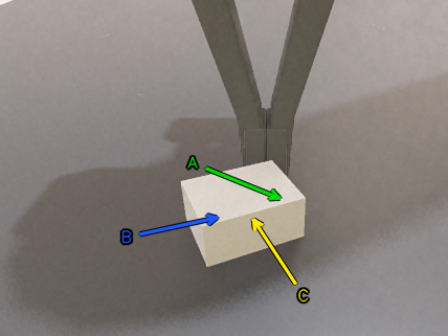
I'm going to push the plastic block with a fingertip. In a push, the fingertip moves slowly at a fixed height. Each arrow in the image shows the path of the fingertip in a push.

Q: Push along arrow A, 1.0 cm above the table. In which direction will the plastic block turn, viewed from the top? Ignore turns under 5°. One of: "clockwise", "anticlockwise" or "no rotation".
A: clockwise

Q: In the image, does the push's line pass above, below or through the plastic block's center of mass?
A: Above it

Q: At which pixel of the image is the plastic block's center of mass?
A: [242, 208]

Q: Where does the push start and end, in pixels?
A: From [206, 168] to [279, 197]
